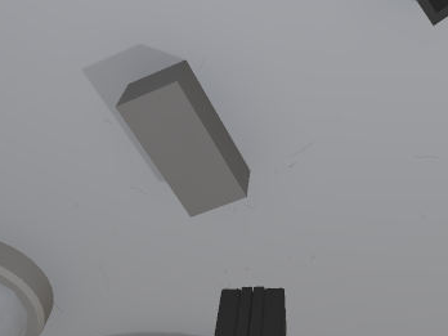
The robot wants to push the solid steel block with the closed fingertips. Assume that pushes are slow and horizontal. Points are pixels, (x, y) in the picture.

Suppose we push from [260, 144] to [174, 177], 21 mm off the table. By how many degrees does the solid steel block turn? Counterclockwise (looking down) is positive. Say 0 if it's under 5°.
-46
